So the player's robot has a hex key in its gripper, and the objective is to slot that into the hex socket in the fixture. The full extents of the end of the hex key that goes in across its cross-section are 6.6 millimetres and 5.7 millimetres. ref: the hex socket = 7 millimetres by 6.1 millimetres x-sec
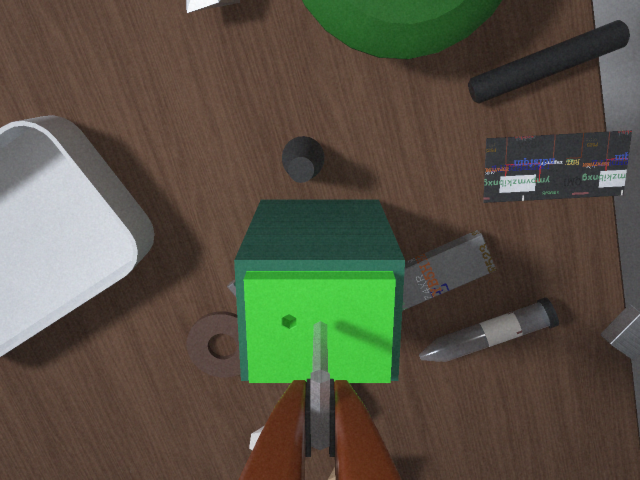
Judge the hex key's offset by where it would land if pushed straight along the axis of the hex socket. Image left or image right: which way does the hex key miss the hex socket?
Image right
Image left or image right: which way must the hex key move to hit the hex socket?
Image left
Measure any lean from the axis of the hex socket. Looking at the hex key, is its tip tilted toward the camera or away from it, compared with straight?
toward
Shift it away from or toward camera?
Away
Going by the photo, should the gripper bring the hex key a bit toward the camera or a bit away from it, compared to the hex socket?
A bit away from the camera, 2.5 mm.
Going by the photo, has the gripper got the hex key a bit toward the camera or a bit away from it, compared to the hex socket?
A bit toward the camera, 2.5 mm.
